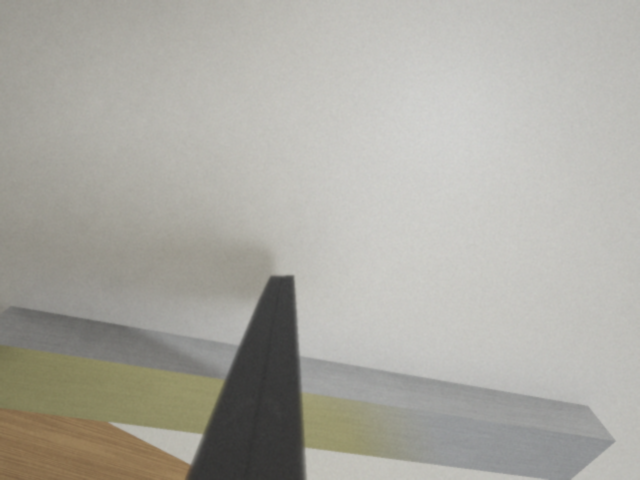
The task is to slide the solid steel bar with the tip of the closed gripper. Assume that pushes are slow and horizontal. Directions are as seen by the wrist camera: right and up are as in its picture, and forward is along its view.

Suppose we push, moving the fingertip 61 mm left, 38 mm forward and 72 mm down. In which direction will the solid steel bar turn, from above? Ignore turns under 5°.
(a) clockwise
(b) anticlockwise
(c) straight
b
